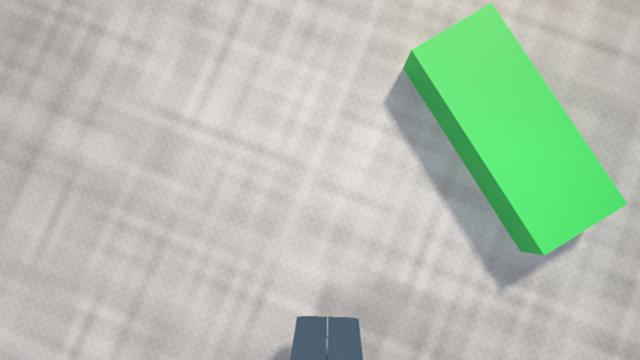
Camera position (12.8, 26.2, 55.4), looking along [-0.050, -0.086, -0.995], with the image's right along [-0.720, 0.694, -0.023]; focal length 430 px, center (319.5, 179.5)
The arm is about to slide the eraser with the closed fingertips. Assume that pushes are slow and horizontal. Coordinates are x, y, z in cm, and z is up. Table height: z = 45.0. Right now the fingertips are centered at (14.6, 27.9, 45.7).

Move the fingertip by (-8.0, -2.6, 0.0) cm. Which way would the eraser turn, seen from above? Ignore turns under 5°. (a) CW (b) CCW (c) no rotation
a
